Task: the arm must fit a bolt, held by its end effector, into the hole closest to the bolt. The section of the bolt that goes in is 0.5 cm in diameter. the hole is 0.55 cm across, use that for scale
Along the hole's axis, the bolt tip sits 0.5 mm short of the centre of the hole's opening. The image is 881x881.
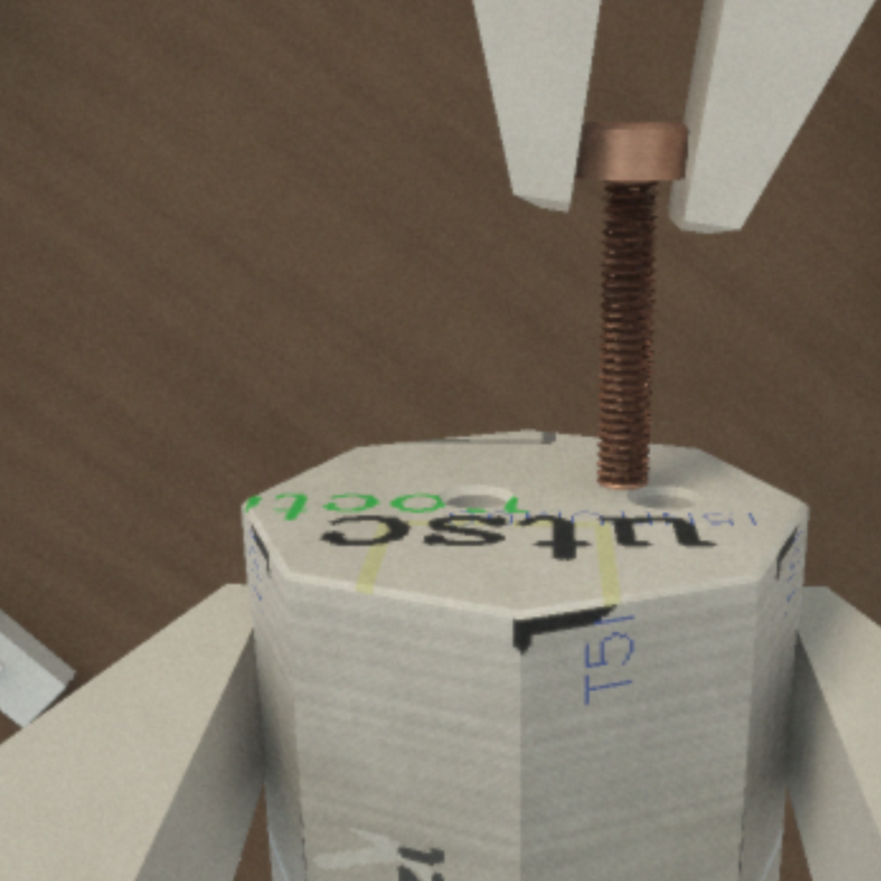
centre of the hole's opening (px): (664, 497)
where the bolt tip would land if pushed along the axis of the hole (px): (622, 487)
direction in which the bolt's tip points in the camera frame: [-0.01, 0.94, 0.33]
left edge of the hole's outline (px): (634, 496)
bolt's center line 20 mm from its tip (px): (628, 263)

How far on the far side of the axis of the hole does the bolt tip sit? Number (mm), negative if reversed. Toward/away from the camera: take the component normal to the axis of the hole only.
2.5
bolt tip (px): (622, 483)
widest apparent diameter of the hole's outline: 61 px
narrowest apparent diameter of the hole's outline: 18 px
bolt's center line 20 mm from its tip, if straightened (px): (628, 263)
